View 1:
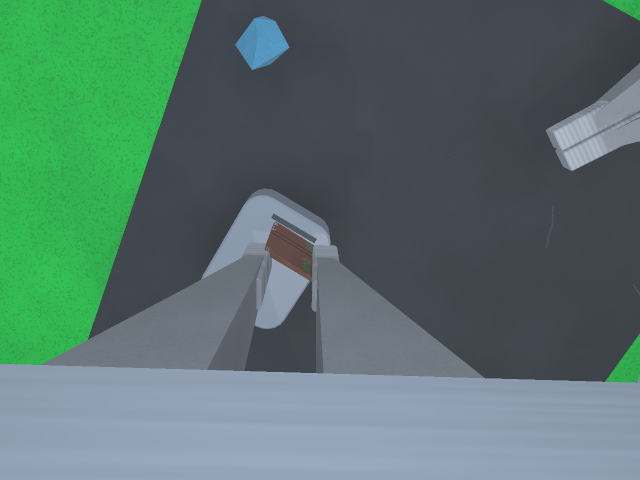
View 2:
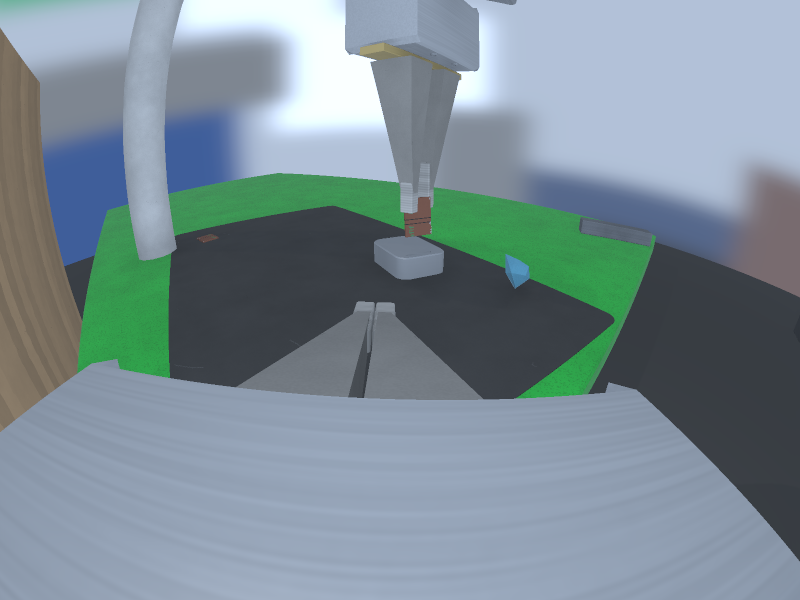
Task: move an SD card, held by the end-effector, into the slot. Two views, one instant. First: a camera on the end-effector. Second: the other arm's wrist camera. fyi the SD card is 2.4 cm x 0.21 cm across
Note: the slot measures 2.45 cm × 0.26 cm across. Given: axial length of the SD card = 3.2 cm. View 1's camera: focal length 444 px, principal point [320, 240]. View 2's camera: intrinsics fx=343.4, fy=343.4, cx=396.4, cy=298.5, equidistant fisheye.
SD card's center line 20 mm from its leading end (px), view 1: [293, 254]
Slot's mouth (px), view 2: [418, 253]
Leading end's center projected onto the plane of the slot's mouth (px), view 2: [417, 254]
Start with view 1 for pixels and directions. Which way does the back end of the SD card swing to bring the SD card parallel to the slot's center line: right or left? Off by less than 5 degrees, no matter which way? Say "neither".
neither
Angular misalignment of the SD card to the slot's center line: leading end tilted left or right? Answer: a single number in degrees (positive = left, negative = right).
-1
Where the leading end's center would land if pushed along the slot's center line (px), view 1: [298, 227]
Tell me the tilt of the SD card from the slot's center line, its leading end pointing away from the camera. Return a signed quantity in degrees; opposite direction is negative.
-5
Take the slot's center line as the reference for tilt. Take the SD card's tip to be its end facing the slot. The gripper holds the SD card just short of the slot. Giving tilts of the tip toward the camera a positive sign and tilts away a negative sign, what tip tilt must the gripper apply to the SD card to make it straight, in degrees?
-5°
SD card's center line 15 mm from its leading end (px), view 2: [417, 217]
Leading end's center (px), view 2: [418, 235]
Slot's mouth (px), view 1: [294, 228]
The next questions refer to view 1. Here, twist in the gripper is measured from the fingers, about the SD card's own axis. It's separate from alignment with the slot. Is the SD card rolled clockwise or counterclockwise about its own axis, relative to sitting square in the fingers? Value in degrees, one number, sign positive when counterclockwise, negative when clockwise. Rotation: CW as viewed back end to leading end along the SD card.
-31
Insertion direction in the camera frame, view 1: [-0.01, -0.29, 0.96]
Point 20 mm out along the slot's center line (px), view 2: [419, 231]
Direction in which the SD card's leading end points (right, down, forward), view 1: [0.02, -0.36, 0.93]
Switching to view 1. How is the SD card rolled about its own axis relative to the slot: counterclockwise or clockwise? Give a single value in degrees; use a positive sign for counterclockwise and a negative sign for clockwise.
-2
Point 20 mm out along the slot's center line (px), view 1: [292, 240]
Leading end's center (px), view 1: [296, 236]
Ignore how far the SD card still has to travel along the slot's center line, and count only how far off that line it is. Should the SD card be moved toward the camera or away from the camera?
away from the camera
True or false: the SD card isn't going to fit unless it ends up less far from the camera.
False
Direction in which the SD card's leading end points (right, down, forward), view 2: [0.05, 0.93, 0.37]
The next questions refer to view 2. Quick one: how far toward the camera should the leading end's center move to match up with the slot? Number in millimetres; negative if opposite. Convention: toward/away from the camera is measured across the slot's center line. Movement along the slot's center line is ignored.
-2.0
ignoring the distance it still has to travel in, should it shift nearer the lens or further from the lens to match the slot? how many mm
further from the lens, 2.0 mm
